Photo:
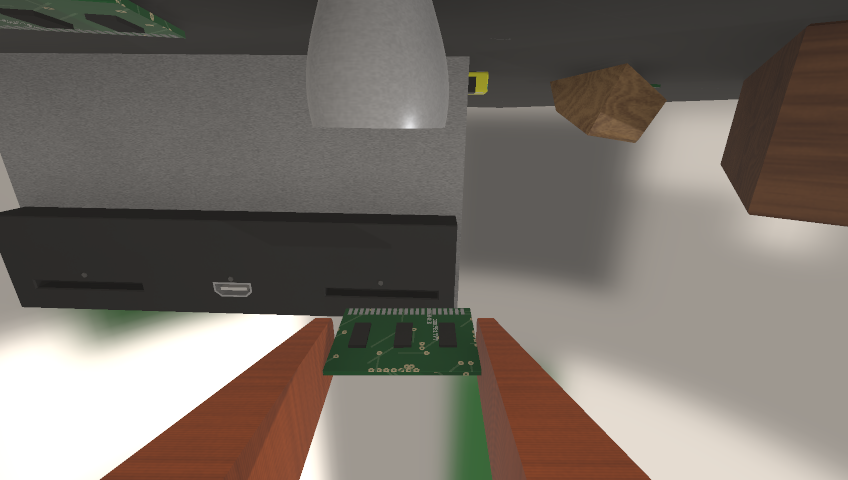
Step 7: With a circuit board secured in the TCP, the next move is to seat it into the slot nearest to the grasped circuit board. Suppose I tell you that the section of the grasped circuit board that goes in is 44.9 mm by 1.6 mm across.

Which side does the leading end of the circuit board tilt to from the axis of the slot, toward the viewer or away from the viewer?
Toward
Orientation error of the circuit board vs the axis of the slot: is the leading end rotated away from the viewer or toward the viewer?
Toward
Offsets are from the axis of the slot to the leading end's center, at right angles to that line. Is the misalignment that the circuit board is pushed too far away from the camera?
No
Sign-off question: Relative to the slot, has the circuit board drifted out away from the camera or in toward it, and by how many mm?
In toward the camera, 6 mm
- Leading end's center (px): (407, 309)
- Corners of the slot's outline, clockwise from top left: (324, 288), (437, 291), (437, 299), (325, 295)
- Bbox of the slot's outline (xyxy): [324, 288, 437, 299]
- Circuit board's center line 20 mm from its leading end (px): (404, 346)
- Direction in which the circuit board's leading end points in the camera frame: [0.01, -0.39, 0.92]
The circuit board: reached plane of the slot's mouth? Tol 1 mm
No
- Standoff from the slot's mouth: 17 mm
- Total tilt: 4°
